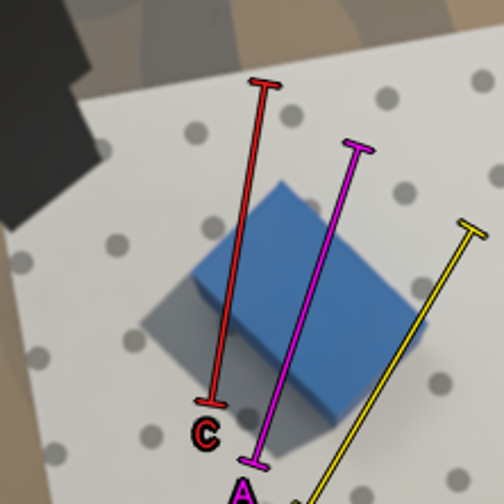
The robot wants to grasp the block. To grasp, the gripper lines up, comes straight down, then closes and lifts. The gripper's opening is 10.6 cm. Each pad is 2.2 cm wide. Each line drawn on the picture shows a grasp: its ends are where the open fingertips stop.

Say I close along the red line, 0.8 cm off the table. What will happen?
It slips out as the fingers close.
